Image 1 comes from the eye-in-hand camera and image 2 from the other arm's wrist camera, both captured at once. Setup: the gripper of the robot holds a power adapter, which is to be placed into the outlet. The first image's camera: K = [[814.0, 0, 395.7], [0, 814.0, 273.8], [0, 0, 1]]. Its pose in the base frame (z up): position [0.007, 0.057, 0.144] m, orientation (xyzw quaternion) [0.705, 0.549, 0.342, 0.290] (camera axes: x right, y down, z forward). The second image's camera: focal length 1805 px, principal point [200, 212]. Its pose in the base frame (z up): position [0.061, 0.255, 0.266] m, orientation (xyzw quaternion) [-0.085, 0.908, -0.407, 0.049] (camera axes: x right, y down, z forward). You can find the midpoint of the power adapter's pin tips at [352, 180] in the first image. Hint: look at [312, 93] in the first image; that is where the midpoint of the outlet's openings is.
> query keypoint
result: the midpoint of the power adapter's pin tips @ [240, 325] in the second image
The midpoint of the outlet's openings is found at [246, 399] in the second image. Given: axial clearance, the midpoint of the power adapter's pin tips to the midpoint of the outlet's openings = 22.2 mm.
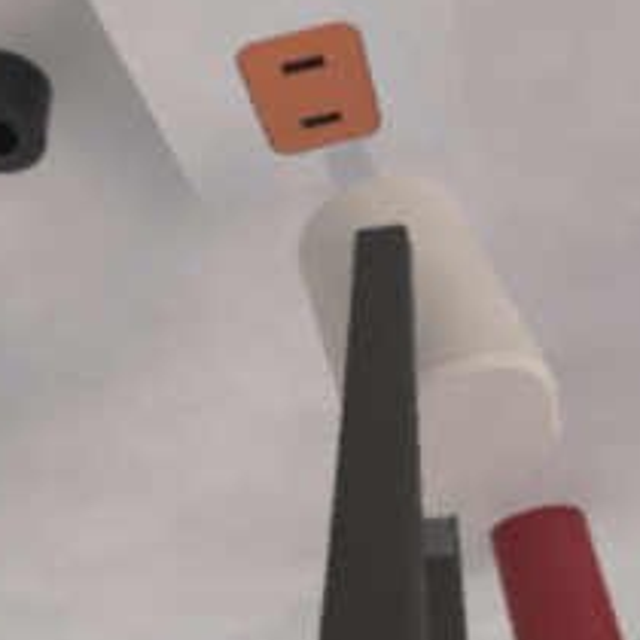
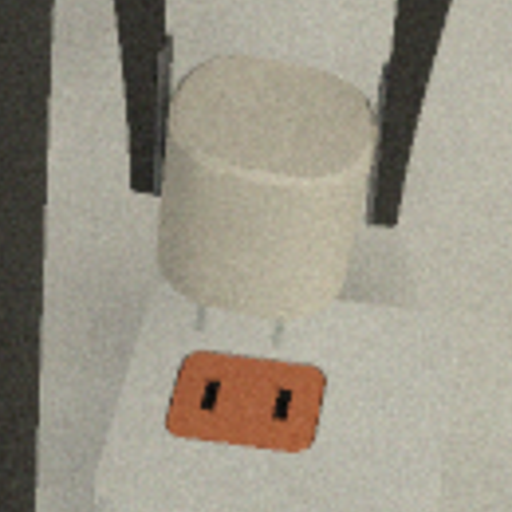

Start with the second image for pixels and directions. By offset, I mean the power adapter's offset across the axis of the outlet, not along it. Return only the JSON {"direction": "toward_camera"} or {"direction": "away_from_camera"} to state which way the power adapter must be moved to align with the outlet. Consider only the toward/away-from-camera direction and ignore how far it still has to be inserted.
{"direction": "away_from_camera"}
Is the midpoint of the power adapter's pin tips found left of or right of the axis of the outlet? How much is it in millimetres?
left, 1 mm
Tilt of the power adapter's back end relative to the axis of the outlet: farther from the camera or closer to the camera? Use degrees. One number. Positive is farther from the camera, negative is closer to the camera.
-10
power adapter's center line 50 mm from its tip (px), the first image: [459, 435]
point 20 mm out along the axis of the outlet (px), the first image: [325, 175]
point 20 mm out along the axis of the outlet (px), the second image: [245, 318]
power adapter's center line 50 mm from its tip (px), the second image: [272, 124]
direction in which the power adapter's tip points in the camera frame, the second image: [-0.08, 0.62, 0.78]
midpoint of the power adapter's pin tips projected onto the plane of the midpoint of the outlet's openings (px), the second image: [241, 416]
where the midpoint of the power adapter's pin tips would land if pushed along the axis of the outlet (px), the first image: [335, 89]
